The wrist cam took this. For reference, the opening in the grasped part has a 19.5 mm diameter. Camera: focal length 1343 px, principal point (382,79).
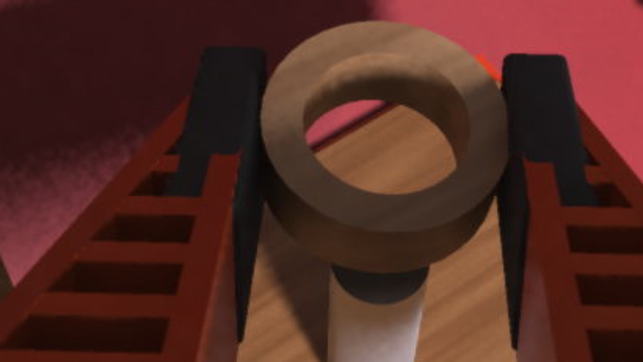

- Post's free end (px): (380,258)
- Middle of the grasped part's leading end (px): (377,166)
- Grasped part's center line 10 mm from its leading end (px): (387,121)
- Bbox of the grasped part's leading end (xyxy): [258, 69, 495, 273]
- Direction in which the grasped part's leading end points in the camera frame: [-0.11, 0.57, 0.81]
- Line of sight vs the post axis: 27°
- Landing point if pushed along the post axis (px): (376,178)

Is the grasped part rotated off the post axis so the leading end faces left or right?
Left

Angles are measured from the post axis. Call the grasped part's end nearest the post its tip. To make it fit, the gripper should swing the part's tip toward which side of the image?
Right

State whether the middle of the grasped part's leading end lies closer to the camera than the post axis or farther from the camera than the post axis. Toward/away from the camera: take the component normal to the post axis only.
Farther

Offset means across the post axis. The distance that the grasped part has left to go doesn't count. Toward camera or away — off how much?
11.0 mm away from the camera.
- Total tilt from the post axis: 4°
